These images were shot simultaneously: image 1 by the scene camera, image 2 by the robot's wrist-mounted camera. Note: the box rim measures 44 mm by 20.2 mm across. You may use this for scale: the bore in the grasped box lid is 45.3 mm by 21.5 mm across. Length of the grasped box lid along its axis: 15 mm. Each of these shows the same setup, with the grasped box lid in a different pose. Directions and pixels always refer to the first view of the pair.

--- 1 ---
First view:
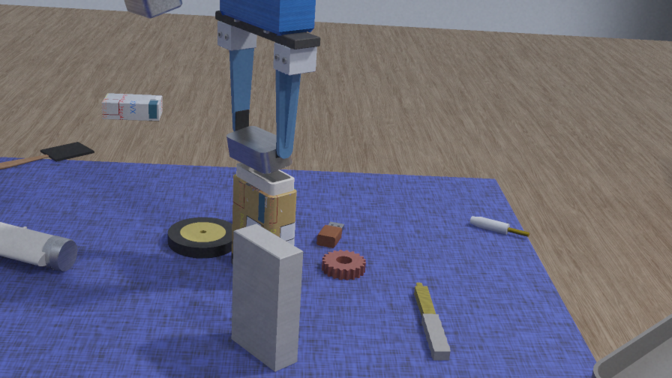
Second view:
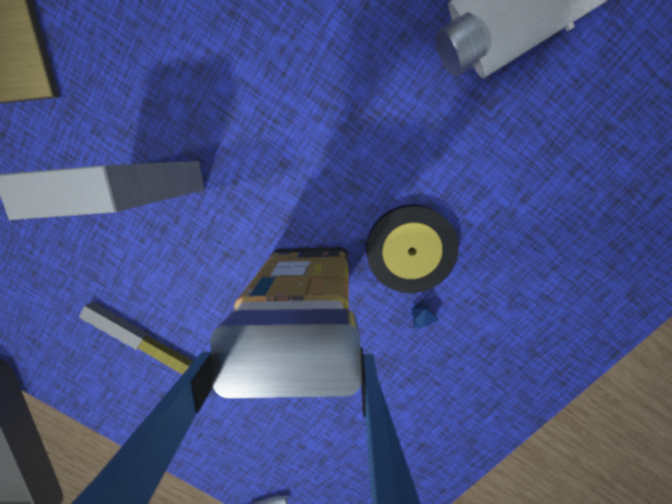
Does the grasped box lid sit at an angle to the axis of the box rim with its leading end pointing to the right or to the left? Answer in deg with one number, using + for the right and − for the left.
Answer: 9

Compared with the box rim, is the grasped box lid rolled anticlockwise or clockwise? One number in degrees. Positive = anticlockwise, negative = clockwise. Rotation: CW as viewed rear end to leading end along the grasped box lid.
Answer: -1

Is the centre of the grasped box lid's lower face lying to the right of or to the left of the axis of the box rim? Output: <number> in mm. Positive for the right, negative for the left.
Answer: -3.5

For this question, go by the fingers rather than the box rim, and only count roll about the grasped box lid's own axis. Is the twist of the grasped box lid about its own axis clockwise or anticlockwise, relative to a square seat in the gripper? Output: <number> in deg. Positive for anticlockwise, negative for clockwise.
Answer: 0

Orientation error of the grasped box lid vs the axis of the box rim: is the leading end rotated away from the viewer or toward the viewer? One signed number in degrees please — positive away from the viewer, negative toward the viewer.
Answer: 3
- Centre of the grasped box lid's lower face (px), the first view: (260, 159)

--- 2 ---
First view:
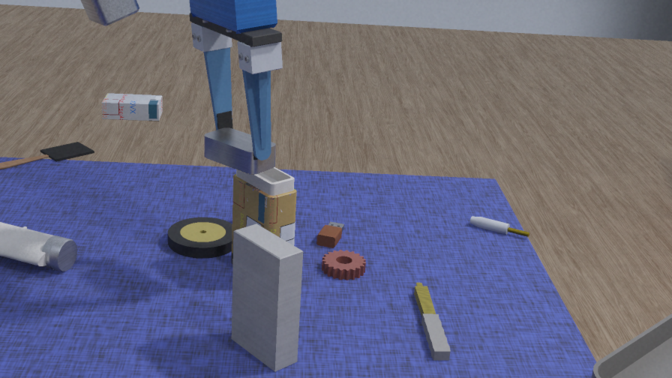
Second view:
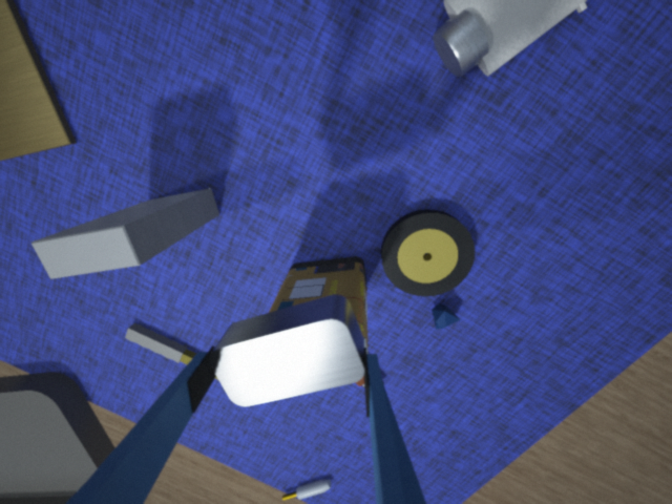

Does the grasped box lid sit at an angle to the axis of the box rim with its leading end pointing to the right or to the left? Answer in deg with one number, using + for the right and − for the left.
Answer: 1

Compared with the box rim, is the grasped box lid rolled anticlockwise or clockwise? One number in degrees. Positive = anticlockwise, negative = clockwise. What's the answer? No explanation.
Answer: 11

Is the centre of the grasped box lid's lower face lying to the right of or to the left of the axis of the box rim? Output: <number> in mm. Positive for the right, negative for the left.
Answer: -17.4

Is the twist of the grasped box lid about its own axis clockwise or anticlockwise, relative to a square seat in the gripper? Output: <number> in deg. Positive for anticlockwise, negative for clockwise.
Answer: 19

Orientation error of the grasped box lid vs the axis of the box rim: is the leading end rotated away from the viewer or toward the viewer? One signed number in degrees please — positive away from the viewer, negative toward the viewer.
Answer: 0
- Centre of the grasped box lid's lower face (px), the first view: (239, 161)

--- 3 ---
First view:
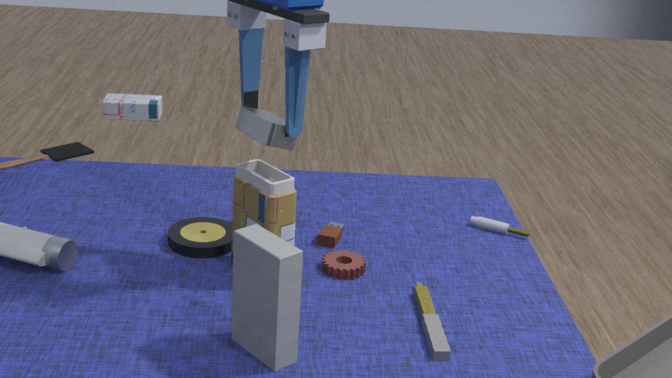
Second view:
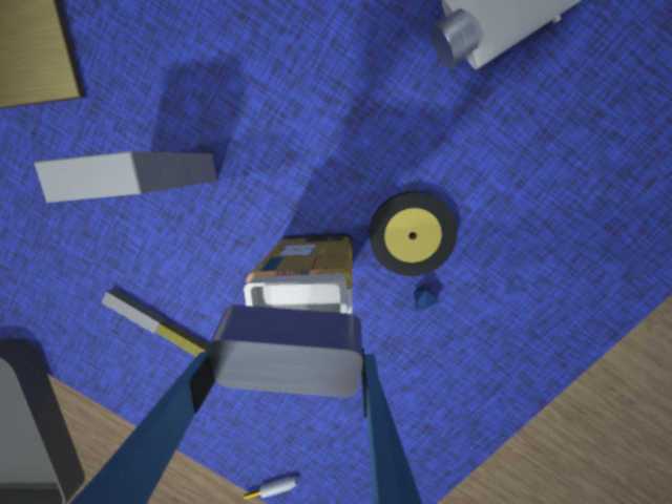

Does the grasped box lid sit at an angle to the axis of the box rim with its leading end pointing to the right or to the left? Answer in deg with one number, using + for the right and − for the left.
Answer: -14

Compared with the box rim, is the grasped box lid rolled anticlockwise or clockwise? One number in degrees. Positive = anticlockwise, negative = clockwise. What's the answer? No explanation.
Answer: -8

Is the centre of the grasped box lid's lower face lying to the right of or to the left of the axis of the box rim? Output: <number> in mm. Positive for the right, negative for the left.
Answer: -1.6

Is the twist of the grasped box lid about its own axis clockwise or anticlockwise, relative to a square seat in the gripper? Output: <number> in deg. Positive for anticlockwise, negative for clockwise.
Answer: -5

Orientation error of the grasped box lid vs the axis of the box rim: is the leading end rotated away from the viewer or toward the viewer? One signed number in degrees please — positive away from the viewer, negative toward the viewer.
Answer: -10
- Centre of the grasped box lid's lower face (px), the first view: (263, 138)

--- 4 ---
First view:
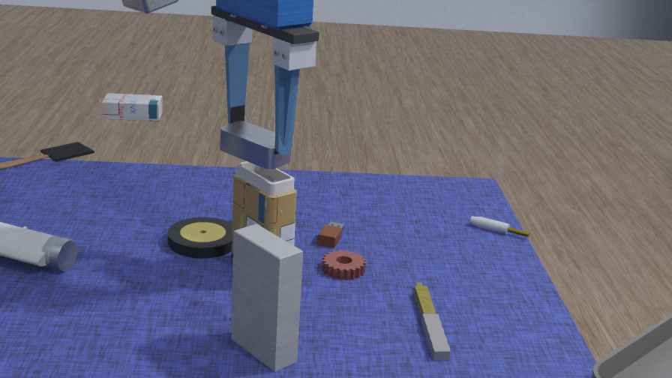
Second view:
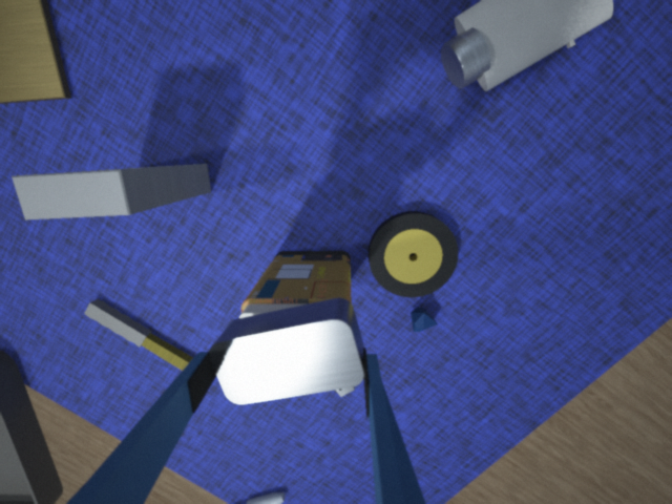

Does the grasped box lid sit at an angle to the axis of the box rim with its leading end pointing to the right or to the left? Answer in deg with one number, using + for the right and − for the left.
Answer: -2

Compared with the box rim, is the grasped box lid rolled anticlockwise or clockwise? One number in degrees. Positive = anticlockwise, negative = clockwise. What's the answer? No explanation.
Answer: 14

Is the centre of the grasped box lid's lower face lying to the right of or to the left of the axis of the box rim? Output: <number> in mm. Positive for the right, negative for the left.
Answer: -7.3

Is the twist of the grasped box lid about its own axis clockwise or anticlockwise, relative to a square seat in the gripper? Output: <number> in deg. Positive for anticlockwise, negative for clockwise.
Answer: 14

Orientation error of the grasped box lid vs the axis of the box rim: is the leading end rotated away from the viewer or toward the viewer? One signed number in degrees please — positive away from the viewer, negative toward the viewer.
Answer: 3
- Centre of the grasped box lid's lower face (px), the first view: (254, 155)

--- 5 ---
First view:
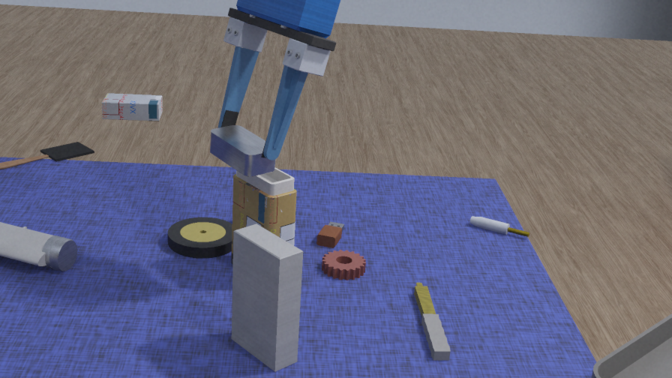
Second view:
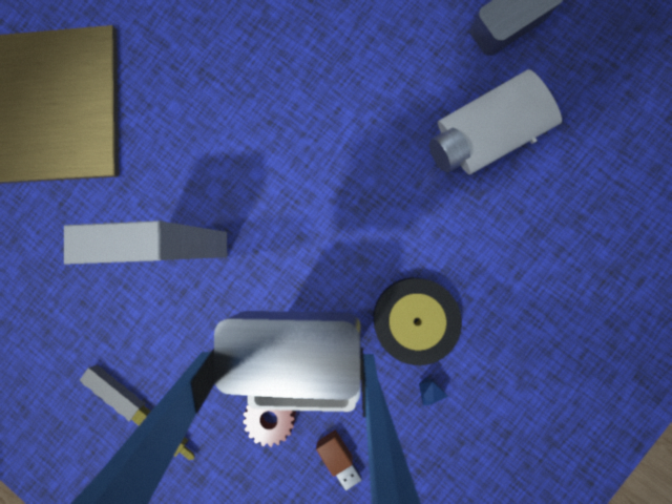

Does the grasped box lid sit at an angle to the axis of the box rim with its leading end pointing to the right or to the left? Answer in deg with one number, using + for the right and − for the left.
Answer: -2

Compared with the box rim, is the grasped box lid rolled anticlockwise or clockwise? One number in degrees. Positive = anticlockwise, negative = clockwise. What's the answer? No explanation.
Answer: 0

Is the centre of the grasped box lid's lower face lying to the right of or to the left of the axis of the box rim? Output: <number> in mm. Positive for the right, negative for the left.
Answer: -15.9

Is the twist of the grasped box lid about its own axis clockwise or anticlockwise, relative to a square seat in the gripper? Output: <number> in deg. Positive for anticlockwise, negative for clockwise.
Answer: 0

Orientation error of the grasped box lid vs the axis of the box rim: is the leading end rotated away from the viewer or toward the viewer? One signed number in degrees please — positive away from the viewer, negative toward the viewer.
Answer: 3
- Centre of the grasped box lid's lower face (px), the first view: (241, 160)
